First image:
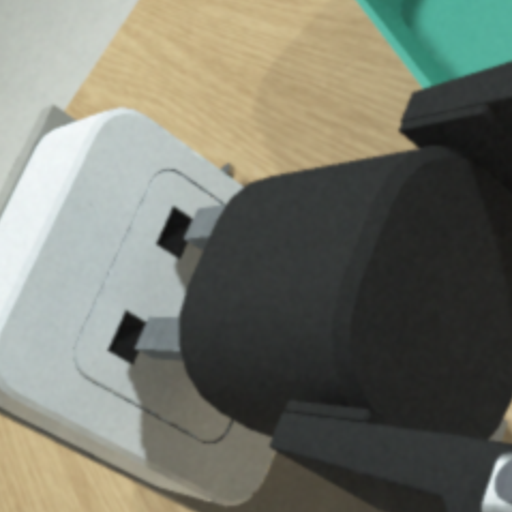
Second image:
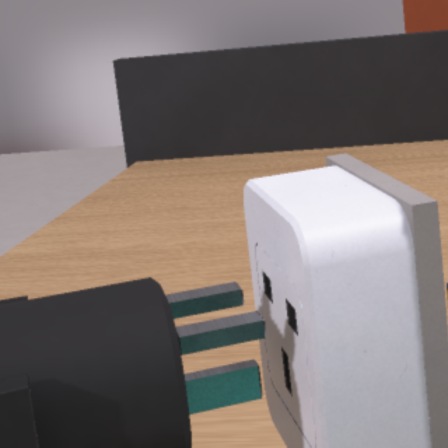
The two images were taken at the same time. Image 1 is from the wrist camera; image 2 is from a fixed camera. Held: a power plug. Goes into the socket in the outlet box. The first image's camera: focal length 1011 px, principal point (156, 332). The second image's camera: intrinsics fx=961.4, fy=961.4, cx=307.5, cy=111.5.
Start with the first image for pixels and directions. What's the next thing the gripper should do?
It's lined up and straight, so slide it straight in.
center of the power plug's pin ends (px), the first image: (212, 307)
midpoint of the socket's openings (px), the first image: (191, 308)
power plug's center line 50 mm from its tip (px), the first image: (413, 306)
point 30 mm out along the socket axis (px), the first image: (292, 307)
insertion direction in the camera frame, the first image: [-0.52, -0.02, 0.85]
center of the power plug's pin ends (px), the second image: (256, 347)
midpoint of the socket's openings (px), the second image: (283, 340)
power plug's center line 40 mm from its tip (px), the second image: (77, 384)
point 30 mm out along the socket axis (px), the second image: (153, 367)
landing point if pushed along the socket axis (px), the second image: (283, 341)
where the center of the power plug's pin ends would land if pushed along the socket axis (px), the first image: (192, 307)

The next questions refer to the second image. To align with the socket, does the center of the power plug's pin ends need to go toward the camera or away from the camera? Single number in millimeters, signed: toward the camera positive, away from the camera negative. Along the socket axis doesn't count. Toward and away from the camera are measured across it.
-0.2
